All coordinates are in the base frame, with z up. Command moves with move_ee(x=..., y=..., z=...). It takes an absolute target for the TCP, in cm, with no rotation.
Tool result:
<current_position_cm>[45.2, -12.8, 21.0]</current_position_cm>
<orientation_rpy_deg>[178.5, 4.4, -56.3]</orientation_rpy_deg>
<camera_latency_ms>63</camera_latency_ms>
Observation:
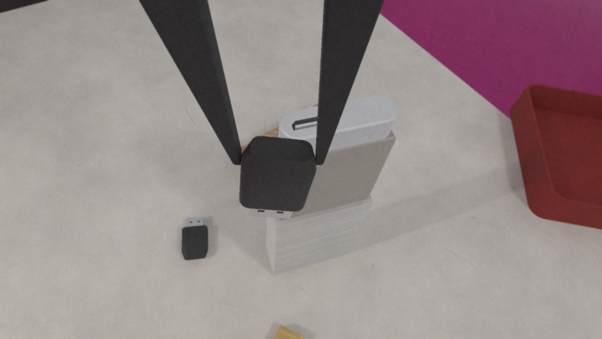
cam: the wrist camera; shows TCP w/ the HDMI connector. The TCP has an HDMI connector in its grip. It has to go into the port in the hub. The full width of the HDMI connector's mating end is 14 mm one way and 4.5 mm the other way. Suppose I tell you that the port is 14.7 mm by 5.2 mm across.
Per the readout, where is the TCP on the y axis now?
-12.8

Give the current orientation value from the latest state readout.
[178.5, 4.4, -56.3]
